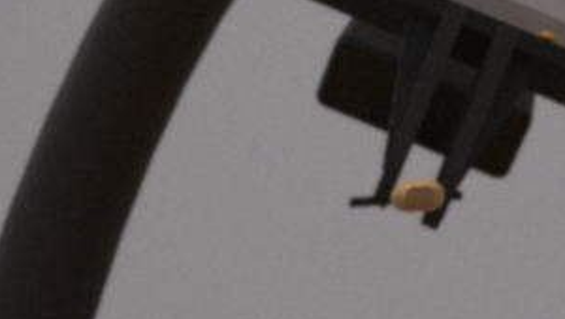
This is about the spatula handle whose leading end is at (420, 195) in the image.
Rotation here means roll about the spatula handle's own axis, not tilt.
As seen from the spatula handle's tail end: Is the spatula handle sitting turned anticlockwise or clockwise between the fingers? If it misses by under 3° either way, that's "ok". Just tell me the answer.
clockwise

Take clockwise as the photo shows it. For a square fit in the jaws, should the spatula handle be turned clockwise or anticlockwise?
clockwise

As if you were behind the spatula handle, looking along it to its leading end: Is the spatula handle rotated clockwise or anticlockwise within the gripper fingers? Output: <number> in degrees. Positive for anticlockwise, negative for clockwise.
-26.2

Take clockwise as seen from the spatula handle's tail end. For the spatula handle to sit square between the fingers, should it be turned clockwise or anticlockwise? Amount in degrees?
anticlockwise, 26.2°
